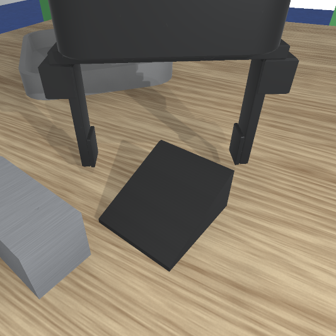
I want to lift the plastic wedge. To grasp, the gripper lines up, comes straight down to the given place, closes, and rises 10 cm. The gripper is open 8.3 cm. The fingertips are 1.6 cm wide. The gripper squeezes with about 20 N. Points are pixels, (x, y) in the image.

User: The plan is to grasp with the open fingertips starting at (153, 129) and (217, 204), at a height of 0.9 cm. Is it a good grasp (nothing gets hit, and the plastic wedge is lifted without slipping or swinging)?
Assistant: No
